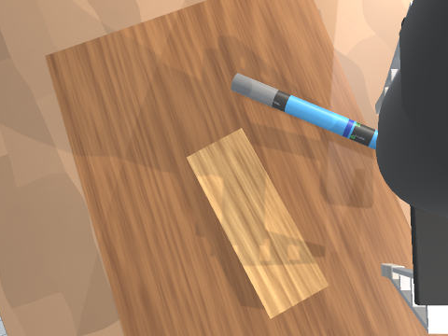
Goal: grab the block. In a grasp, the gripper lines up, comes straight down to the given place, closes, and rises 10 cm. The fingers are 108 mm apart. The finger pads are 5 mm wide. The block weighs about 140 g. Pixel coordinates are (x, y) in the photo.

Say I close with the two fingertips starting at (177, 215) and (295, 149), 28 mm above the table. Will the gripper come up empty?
No
